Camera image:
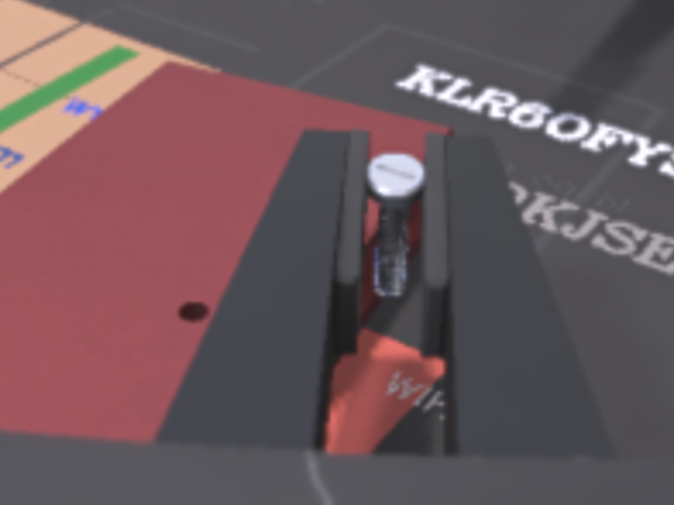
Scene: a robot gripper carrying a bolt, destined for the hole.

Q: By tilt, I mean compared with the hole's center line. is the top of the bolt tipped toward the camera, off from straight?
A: yes
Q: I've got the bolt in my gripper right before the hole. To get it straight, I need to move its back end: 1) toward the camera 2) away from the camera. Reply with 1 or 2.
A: 2
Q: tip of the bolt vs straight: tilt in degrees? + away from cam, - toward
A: +10.9°
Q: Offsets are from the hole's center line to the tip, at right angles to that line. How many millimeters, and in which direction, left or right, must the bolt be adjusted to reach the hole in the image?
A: 20.2 mm, left
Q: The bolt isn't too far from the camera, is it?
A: Yes, it is.
